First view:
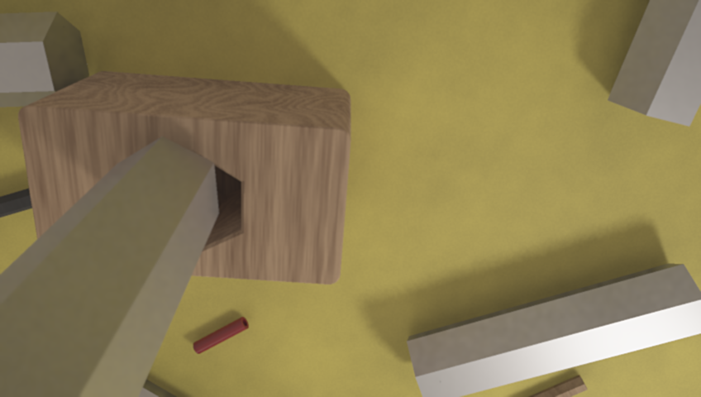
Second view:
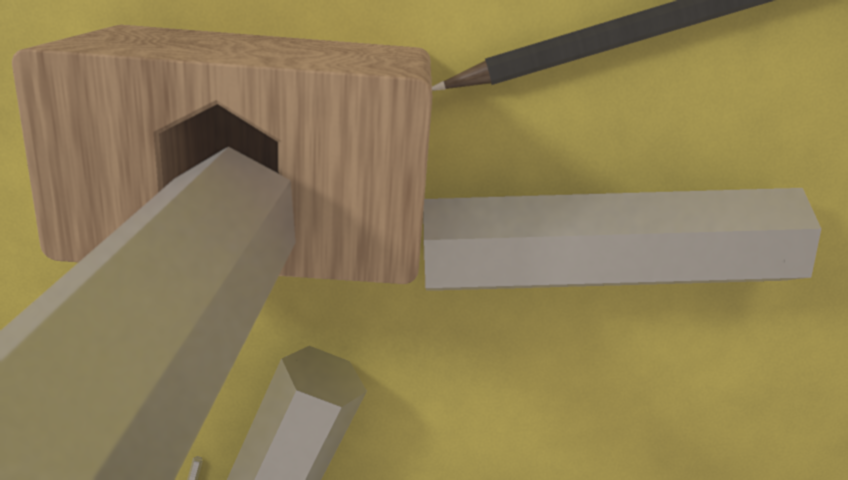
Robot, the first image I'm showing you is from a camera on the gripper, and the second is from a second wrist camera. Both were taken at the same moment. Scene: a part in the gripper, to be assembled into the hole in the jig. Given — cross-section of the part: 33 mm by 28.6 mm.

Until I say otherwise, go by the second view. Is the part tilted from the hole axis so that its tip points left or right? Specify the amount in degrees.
2° right
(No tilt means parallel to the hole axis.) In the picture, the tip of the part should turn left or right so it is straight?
left
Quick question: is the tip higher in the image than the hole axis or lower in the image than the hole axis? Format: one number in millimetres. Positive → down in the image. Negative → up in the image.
8.1
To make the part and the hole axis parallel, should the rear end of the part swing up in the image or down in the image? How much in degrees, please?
1° up
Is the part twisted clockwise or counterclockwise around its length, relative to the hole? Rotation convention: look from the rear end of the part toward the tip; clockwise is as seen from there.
Counterclockwise
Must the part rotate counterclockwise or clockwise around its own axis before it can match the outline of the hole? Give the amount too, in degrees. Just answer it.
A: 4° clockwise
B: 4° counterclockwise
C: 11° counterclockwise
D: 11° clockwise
A
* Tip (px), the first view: (169, 188)
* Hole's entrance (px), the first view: (194, 204)
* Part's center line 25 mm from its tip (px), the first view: (144, 223)
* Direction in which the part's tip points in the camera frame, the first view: [-0.04, -0.38, 0.92]
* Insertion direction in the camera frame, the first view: [0.00, -0.39, 0.92]
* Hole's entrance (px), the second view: (219, 171)
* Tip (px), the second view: (235, 211)
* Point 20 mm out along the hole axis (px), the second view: (195, 198)
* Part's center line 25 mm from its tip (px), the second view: (202, 253)
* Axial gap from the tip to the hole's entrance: 6.9 mm
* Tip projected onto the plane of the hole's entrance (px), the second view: (242, 201)
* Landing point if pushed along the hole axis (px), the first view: (175, 180)
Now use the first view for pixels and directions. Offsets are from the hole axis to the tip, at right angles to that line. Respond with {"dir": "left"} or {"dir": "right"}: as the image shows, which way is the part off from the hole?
{"dir": "left"}
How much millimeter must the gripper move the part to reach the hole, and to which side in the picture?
5.1 mm to the right
